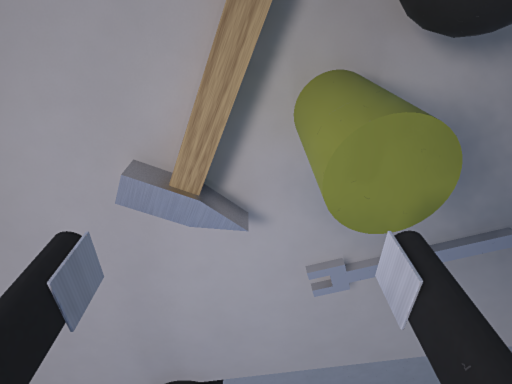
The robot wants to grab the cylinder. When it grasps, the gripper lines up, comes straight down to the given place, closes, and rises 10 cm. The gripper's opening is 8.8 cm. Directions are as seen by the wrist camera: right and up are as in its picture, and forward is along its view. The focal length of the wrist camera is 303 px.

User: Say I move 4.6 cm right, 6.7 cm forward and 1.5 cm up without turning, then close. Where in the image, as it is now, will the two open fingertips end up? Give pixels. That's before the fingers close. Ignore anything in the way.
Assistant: [251, 200] and [415, 200]

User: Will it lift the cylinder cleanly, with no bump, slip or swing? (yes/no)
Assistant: no

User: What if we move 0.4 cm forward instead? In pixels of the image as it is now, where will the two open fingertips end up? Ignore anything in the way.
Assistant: [103, 252] and [376, 251]

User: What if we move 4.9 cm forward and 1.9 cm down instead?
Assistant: [152, 273] and [338, 272]

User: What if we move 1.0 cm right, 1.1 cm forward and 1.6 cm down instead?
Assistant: [144, 293] and [397, 291]

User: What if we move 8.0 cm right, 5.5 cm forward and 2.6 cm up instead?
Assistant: [318, 179] and [496, 179]

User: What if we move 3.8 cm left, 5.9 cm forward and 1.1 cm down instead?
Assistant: [82, 251] and [257, 251]

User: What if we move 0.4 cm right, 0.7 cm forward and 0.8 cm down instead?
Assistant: [120, 274] and [384, 273]

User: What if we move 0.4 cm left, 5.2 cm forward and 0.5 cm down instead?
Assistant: [145, 242] and [329, 241]
